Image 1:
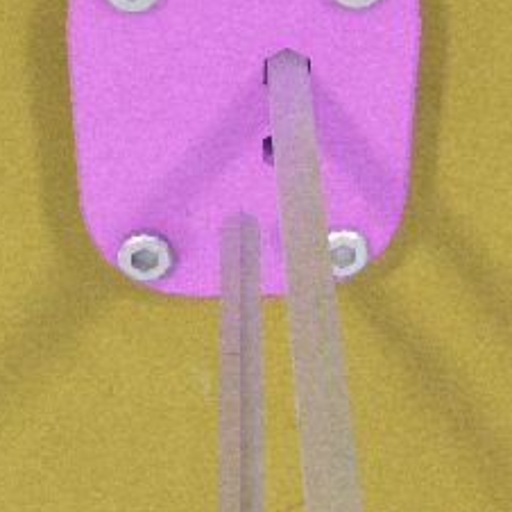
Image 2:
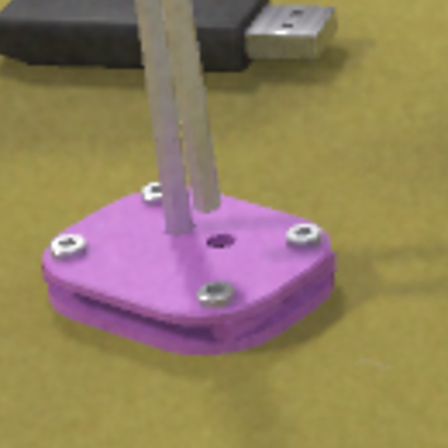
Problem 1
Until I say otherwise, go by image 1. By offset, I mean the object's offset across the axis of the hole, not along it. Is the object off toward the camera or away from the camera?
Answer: away from the camera

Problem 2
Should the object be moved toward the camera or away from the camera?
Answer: toward the camera

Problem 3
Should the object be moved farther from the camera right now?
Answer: No

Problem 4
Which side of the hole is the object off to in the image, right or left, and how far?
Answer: Left, 4.3 mm

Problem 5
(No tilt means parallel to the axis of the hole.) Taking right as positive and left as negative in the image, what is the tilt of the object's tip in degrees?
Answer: 2°

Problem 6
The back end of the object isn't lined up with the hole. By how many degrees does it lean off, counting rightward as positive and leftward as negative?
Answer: -2°

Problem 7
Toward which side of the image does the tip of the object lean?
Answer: Right
